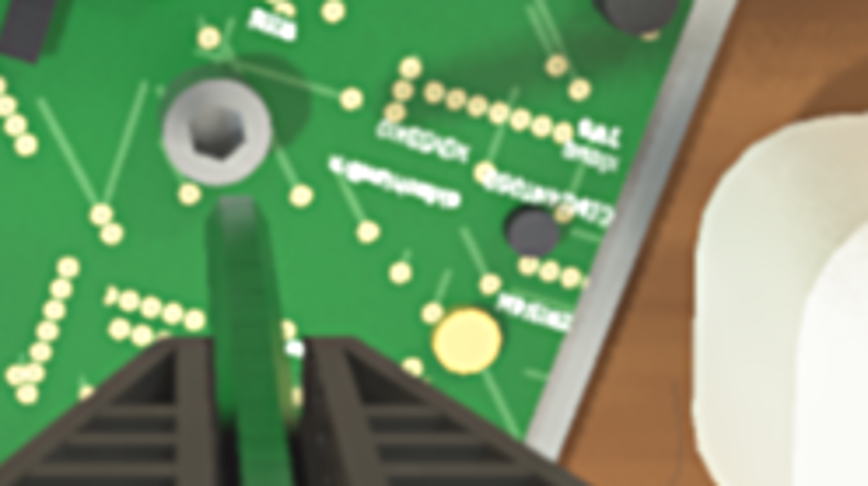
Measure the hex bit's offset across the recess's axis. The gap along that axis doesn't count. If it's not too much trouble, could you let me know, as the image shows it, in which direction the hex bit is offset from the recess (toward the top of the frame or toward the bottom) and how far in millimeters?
Toward the bottom of the frame, 3.3 mm
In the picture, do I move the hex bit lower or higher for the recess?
Move it higher in the picture.
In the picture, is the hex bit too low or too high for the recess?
It's too low in the picture.
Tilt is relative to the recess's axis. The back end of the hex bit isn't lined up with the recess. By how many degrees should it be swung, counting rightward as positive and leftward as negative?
+5°
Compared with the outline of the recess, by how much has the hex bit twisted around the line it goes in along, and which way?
Anticlockwise, 18°.
